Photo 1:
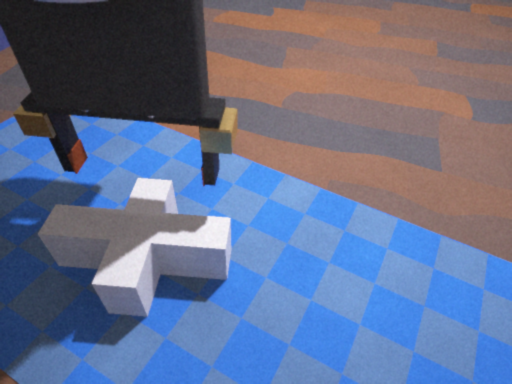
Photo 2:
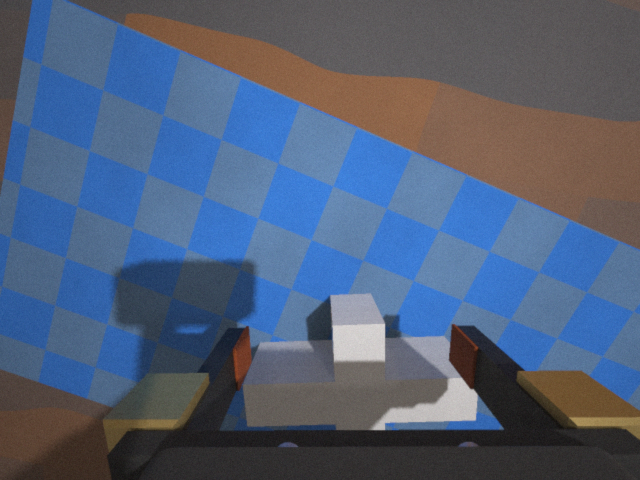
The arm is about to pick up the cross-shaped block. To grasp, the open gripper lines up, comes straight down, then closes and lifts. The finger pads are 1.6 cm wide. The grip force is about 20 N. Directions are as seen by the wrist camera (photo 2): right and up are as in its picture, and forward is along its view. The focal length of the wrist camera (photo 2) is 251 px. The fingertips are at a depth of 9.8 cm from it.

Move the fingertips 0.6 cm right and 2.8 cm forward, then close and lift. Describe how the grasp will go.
It's held firmly, and lifts cleanly.

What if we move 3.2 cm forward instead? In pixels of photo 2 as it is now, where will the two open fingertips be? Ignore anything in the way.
(267, 318) and (418, 317)

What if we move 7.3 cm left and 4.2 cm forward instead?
(142, 312) and (280, 311)

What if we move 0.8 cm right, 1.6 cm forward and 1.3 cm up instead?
(277, 301) and (449, 299)

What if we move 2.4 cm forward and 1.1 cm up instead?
(264, 301) and (424, 299)

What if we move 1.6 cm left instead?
(209, 343) and (407, 342)

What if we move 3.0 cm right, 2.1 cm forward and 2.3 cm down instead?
(326, 373) and (491, 372)
